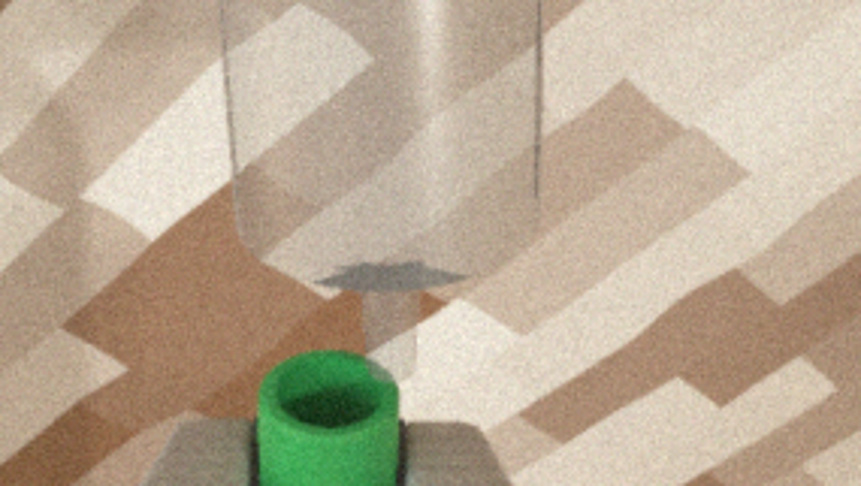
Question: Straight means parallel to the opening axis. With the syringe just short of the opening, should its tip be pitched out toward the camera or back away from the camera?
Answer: Back away from the camera

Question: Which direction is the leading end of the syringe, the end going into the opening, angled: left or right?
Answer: right

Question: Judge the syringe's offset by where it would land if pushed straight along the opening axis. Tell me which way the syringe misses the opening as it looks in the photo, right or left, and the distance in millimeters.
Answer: Right, 4.5 millimeters

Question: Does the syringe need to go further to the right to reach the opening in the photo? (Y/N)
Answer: N
